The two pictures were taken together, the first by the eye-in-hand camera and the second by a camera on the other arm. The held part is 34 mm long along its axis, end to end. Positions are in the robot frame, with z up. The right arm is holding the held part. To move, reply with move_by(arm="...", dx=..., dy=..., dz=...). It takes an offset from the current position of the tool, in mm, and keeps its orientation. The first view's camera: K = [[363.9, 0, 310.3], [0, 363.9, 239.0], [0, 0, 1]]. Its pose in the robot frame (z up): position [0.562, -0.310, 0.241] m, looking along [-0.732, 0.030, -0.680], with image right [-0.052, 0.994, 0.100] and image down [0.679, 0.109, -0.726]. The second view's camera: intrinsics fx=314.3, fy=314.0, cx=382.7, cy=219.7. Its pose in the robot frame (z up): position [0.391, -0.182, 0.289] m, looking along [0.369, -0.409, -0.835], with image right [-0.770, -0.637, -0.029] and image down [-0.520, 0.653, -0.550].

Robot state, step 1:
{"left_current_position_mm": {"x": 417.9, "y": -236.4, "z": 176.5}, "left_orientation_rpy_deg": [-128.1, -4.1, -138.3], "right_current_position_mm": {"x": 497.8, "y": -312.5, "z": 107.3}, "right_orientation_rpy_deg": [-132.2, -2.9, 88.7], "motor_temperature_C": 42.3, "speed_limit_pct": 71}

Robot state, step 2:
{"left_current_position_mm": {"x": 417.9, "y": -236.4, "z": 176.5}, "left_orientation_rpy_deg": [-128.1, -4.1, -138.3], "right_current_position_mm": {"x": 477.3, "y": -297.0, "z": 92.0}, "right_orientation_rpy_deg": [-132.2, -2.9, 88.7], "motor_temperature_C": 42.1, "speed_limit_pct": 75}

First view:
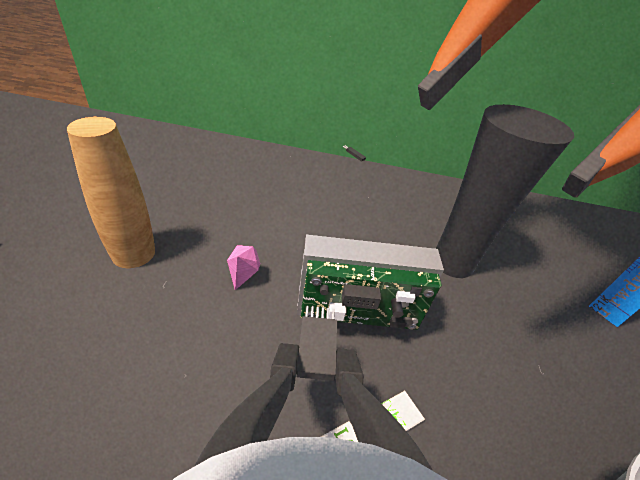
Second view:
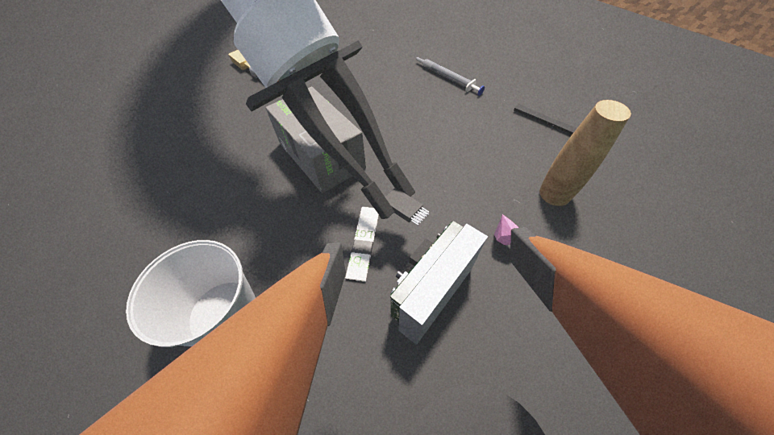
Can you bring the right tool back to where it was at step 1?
move_by(arm="right", dx=20.5, dy=-15.5, dz=15.3)

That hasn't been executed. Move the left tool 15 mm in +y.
move_by(arm="left", dx=0.0, dy=15.0, dz=0.0)

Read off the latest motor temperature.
42.1 C
